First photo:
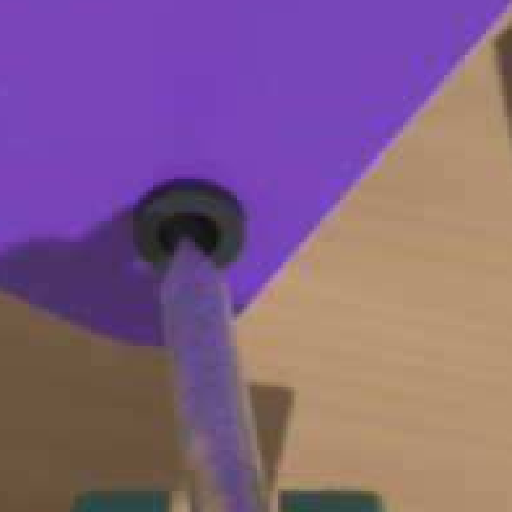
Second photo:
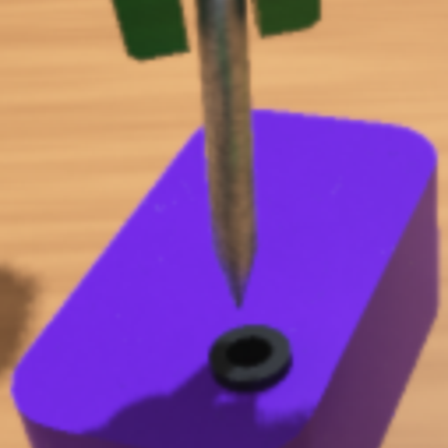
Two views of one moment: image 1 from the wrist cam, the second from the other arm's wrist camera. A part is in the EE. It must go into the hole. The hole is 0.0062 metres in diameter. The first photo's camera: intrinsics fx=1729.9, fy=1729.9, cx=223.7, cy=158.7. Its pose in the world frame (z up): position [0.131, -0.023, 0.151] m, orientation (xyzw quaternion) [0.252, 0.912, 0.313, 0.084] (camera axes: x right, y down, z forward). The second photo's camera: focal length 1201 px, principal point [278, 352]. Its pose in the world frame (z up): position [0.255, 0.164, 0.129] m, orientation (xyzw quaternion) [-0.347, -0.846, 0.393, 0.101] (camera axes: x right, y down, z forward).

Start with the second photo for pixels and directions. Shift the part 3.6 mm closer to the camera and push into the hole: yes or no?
No. Swing the part's back end 5° left and 10° closer to the camera, pivoting on its tip. Then make that move, and guide it straight in.

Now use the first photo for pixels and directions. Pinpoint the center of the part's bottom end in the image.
[185, 240]

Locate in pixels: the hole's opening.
[188, 236]

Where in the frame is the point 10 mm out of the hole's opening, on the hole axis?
[187, 307]

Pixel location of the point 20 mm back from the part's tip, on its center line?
[206, 365]

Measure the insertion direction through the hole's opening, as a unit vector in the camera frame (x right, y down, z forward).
[0.00, -0.61, 0.79]

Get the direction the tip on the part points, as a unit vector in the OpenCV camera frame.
[-0.10, -0.47, 0.87]

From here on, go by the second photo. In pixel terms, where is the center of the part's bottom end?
[238, 306]

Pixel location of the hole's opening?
[249, 351]

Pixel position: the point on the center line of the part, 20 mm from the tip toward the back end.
[230, 163]

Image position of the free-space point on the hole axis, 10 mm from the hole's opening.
[240, 292]

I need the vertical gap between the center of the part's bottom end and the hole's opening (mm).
4.9

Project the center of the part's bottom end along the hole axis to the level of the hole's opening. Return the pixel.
[243, 334]

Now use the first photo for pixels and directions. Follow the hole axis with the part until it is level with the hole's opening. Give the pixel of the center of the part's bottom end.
[186, 207]

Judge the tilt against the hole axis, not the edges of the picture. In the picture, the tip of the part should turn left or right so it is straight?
right

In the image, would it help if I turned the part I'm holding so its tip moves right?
Yes
